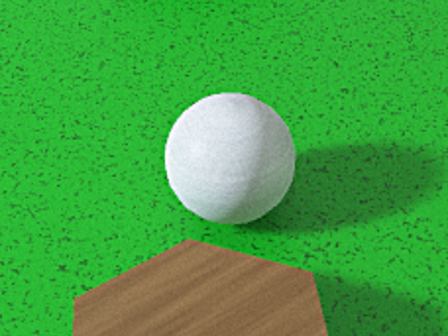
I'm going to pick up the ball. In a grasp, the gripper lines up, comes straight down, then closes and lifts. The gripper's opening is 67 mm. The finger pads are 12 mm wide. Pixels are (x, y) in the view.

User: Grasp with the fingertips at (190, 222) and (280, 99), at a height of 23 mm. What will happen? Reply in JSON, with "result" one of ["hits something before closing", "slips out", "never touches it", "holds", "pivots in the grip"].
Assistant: {"result": "holds"}
